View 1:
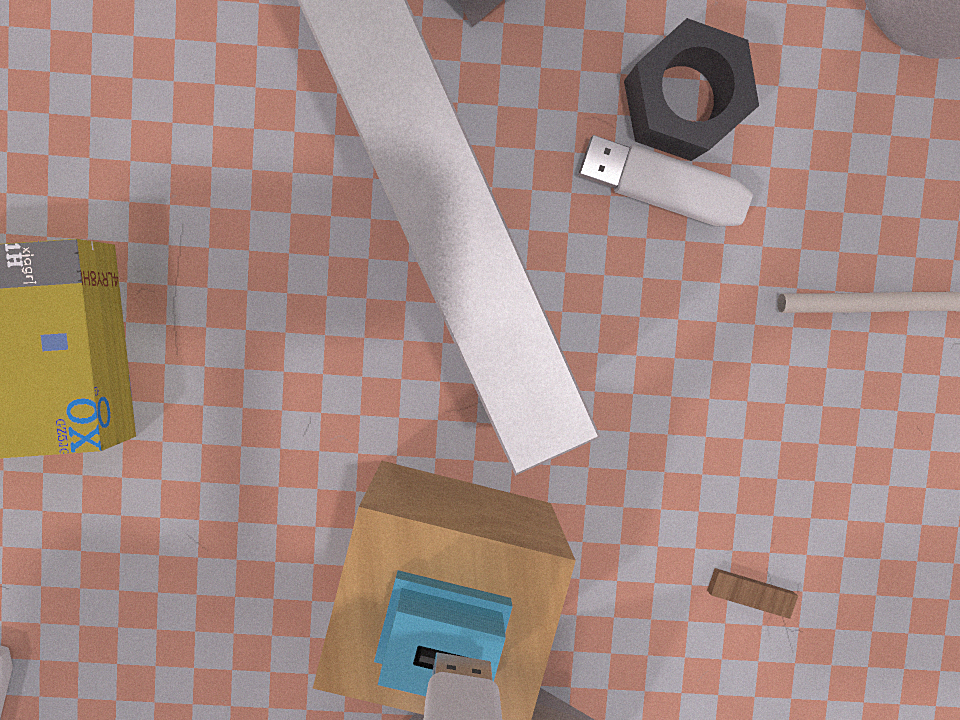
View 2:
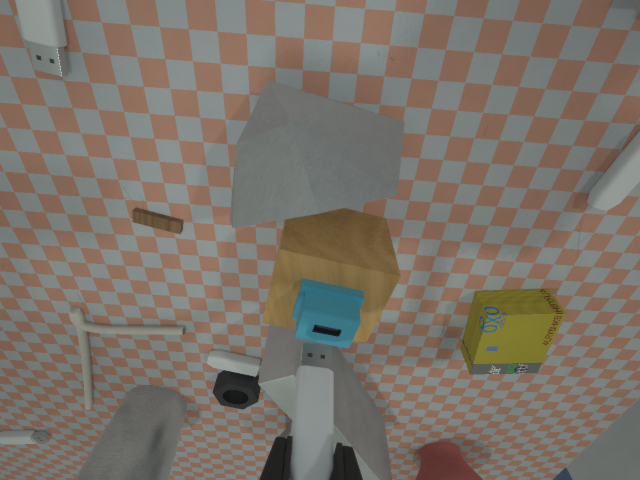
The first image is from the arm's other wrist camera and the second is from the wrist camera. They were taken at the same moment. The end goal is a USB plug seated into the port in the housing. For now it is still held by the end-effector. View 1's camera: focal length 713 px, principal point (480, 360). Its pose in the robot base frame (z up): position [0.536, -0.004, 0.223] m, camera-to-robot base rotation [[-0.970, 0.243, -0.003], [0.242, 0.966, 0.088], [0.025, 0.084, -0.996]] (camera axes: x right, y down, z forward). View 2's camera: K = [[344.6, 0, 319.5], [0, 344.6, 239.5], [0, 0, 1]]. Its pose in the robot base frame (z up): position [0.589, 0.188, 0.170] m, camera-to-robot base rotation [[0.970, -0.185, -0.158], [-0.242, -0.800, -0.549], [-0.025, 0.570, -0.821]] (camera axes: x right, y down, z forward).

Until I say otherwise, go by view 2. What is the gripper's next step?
Roll the USB plug 4 degrees clockwise, as seen from its rear end. Shift the USB plug 4.5 mm to the right and 2.6 mm nearer to the camera. Then push it straight in.
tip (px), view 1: (461, 666)
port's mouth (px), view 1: (441, 661)
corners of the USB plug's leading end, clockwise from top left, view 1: (436, 651), (491, 660), (487, 680), (432, 671)
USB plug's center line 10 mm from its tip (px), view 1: (462, 690)
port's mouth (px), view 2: (326, 330)
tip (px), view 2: (316, 347)
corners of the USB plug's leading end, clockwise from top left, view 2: (302, 342), (330, 346), (328, 352), (301, 348)
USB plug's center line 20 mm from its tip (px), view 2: (313, 392)
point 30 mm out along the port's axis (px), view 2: (326, 395)
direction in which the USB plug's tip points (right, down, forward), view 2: [0.03, -0.59, 0.81]
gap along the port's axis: 7.0 mm
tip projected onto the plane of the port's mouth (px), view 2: (316, 334)
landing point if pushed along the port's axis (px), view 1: (461, 650)

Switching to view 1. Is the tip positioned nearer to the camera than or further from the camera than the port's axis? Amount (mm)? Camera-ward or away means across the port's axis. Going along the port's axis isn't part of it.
2.7 mm nearer

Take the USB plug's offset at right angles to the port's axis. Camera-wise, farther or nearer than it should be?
Nearer
